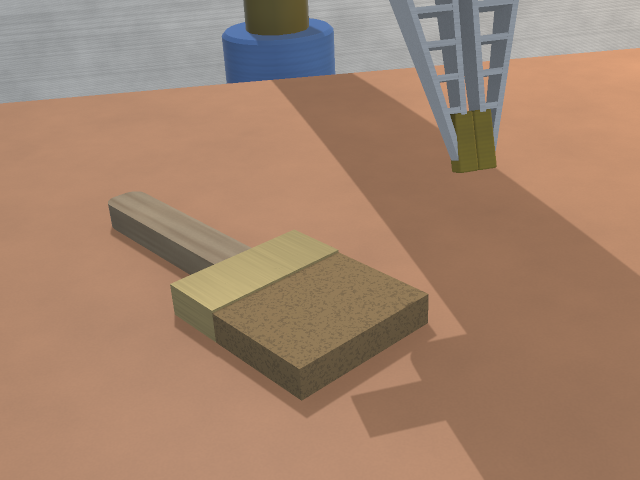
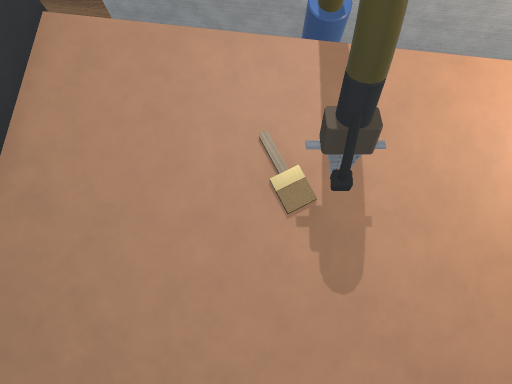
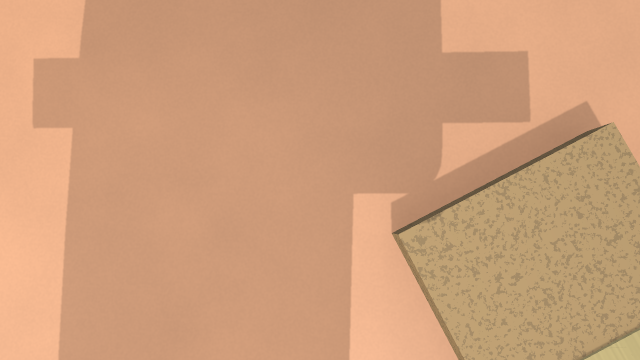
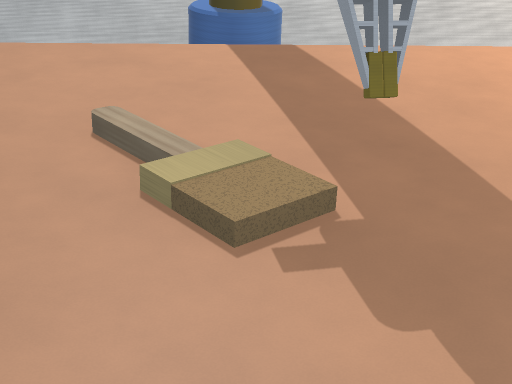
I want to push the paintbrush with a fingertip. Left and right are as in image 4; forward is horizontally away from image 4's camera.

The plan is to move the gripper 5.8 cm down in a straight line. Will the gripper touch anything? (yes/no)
yes
